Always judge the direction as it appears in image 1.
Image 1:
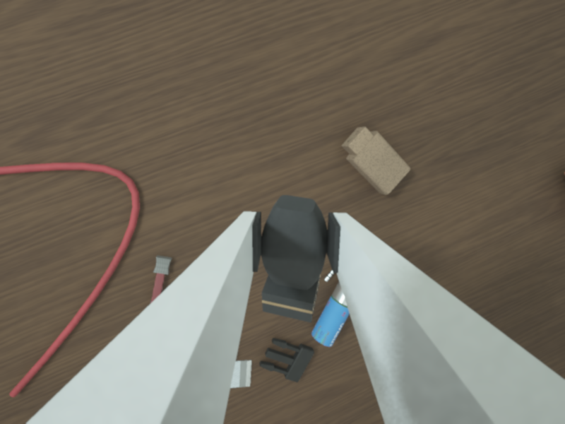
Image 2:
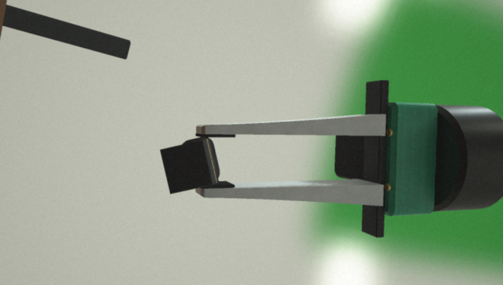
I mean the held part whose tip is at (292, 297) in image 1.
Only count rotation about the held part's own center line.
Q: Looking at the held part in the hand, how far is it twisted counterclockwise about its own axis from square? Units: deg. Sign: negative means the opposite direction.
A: -14
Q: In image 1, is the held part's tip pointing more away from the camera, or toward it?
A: away
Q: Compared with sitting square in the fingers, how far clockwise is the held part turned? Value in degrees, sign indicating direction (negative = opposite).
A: 14
